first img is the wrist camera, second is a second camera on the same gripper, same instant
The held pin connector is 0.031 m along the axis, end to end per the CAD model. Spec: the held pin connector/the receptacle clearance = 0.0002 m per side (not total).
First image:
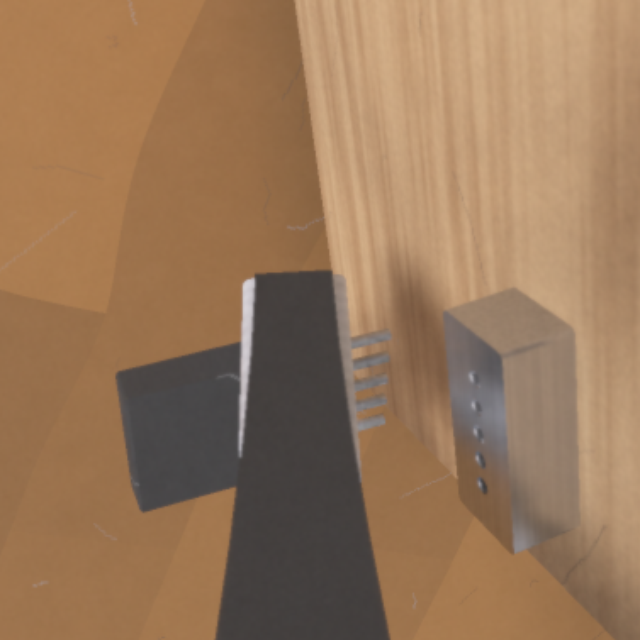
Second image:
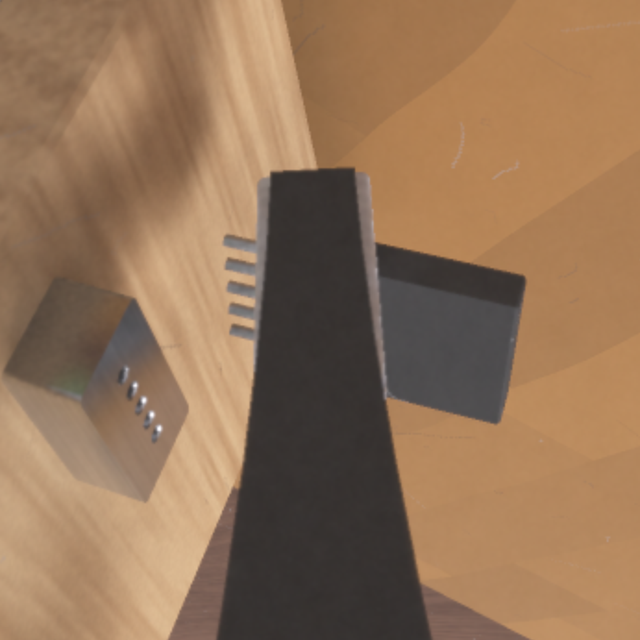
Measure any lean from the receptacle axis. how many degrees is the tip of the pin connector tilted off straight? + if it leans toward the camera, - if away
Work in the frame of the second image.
+4°
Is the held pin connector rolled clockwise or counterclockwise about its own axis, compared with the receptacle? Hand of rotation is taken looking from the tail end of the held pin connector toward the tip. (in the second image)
clockwise
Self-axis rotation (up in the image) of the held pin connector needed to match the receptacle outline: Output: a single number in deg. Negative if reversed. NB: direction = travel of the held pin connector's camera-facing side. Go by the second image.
-14
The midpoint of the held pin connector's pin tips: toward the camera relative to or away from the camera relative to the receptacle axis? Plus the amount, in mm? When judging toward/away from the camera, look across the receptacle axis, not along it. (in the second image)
away, 6.2 mm
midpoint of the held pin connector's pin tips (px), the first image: [385, 377]
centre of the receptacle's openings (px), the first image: [478, 434]
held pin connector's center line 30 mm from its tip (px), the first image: [138, 442]
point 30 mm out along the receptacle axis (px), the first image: [219, 532]
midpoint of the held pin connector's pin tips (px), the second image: [228, 286]
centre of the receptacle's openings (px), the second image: [140, 406]
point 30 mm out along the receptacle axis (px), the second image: [418, 491]
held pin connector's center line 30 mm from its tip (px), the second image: [502, 350]
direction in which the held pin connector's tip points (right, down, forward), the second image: [-0.95, -0.21, 0.21]
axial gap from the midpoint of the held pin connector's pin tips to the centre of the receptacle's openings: 3.2 mm
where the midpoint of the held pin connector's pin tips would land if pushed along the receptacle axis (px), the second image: [202, 278]
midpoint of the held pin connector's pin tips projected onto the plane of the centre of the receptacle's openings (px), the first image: [409, 369]
